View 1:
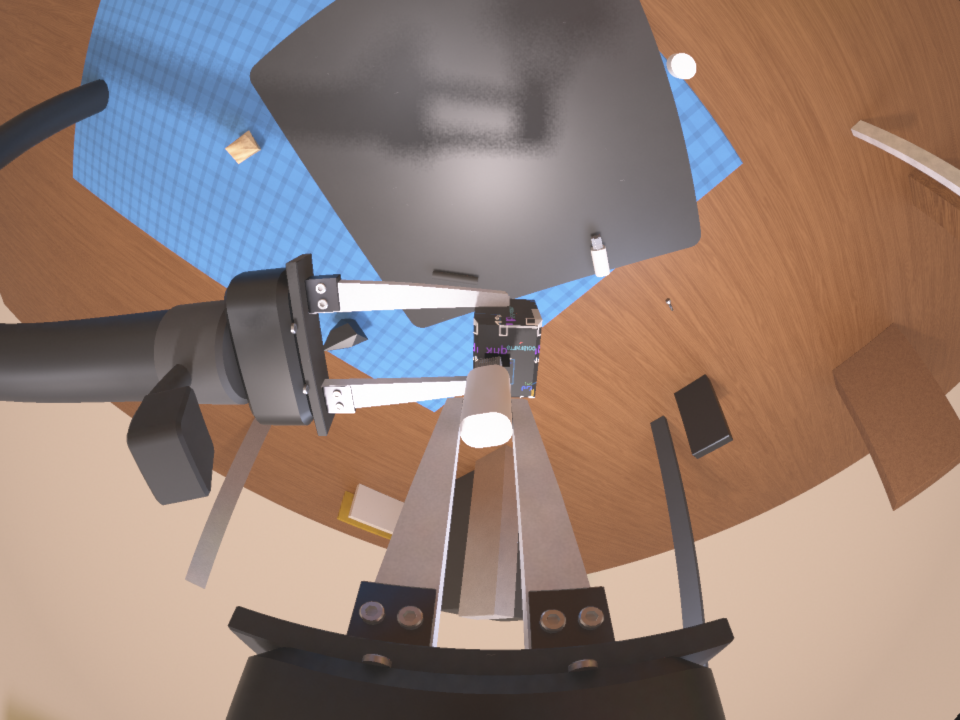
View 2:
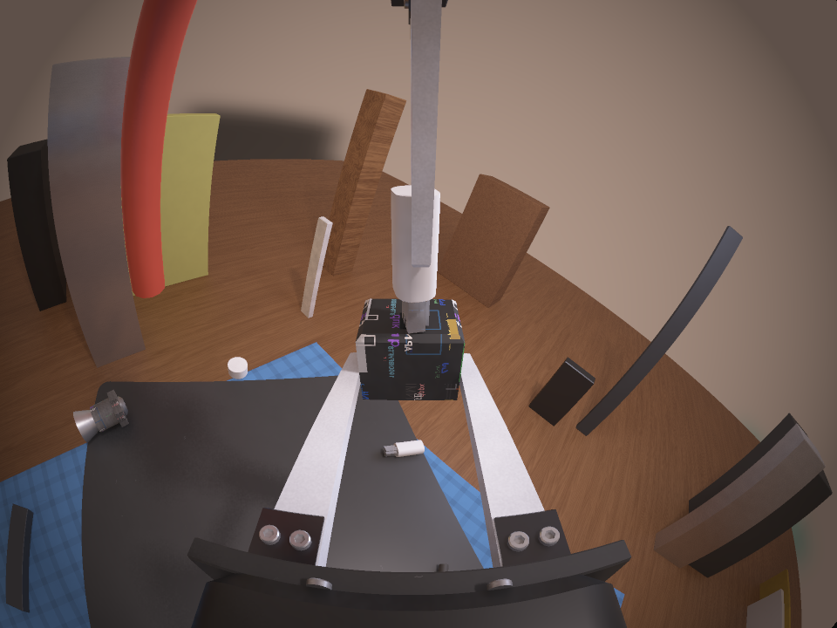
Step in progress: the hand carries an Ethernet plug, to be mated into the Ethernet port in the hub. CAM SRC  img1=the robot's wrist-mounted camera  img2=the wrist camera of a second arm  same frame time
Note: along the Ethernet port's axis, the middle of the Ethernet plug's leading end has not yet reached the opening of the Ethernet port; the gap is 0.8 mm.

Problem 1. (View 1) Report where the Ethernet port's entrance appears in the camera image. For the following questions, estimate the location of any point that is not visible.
[497, 360]
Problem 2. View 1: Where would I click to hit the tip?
[489, 364]
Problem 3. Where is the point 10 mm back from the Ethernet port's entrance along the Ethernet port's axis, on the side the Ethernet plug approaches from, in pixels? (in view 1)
[497, 369]
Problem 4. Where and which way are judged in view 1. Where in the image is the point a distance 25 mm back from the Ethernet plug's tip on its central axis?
[487, 391]
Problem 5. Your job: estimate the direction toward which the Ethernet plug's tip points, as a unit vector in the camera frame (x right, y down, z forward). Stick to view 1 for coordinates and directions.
[0.05, -0.43, 0.90]
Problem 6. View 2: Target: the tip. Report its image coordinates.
[413, 324]
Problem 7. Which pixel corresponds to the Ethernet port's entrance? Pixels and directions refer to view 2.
[408, 320]
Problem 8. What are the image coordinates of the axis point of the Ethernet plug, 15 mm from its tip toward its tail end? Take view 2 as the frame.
[413, 290]
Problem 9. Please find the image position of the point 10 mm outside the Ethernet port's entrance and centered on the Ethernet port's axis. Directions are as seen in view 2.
[408, 298]
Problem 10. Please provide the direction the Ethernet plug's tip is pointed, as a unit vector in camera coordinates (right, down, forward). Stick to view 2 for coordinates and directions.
[-0.01, 0.84, 0.54]
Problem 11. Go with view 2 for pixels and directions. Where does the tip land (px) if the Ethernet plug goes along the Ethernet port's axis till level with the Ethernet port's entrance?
[413, 326]
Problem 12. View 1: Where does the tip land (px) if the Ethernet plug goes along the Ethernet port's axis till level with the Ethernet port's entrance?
[489, 363]
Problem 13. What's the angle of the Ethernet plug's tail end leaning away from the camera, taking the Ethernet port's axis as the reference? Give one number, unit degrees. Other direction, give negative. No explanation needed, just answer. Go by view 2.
-1
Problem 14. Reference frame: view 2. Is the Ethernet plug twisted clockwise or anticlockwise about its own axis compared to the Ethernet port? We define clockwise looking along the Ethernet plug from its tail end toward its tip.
Anticlockwise
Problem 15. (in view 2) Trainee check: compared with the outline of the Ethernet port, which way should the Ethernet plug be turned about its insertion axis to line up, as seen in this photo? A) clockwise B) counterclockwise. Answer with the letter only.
A
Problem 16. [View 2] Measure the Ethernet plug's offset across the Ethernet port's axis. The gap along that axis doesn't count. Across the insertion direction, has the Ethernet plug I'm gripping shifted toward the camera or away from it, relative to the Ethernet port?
It has shifted toward the camera.
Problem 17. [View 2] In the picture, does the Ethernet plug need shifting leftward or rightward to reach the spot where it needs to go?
It needs shifting leftward.
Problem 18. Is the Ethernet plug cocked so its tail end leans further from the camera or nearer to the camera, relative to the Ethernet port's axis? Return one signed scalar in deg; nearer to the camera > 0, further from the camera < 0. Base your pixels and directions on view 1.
0
